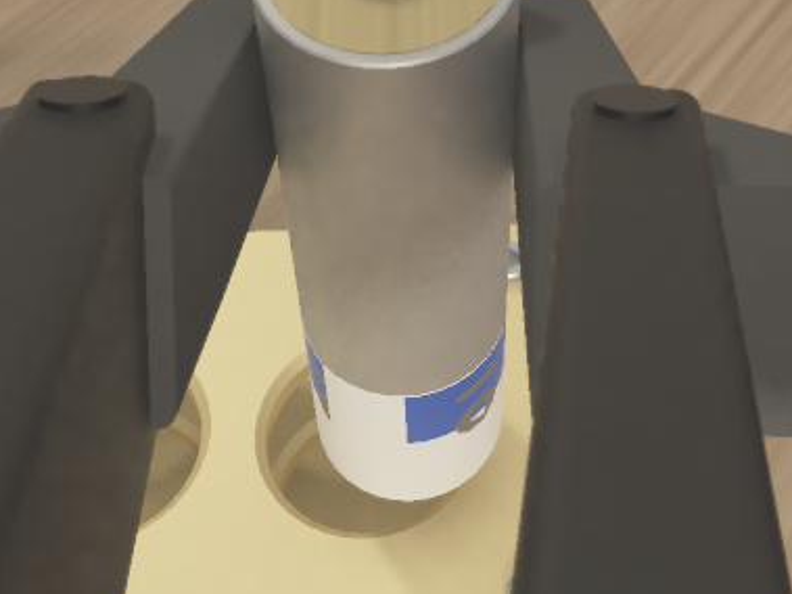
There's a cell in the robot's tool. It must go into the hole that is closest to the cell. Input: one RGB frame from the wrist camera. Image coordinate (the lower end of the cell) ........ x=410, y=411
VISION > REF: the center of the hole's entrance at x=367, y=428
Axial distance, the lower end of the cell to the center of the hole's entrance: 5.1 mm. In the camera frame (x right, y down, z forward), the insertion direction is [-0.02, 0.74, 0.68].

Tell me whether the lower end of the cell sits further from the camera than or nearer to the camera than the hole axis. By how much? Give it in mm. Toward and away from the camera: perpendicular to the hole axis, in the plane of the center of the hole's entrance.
1 mm nearer
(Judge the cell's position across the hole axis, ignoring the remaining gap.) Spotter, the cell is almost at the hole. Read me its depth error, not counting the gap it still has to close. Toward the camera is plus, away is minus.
+1 mm
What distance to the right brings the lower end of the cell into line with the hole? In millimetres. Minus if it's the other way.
-4
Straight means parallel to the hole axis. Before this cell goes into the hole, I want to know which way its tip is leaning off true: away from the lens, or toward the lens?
Away from the lens
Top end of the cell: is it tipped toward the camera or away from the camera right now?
toward
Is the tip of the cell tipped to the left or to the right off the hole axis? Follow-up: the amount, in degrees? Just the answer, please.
0.6° right
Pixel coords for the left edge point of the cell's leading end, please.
x=317, y=419
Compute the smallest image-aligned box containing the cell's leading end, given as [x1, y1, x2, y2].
[318, 329, 501, 502]
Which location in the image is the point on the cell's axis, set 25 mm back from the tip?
x=403, y=276
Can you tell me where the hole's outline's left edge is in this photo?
x=264, y=437
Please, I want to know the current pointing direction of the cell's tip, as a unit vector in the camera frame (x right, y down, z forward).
[-0.02, 0.70, 0.71]
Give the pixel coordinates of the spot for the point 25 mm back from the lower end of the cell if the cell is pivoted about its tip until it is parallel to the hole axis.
x=405, y=264
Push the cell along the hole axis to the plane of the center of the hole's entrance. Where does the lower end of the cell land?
x=411, y=437
